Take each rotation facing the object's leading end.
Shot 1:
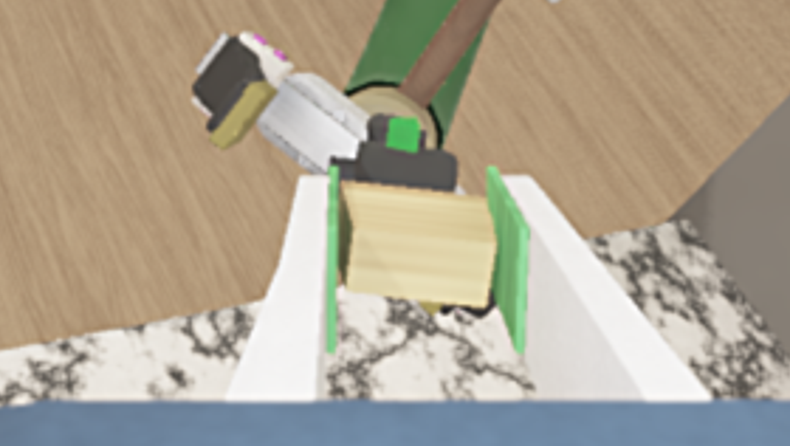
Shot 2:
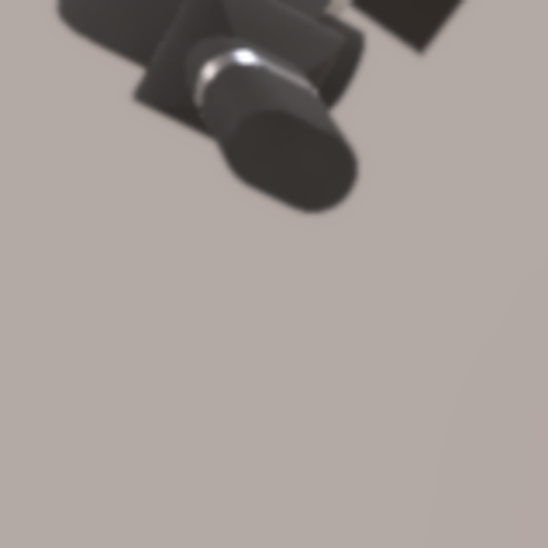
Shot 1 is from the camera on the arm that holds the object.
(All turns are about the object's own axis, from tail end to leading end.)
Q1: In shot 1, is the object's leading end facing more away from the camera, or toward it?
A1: away

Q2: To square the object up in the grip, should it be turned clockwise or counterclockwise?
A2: clockwise

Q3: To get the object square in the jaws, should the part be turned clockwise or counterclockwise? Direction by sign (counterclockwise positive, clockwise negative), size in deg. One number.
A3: -7
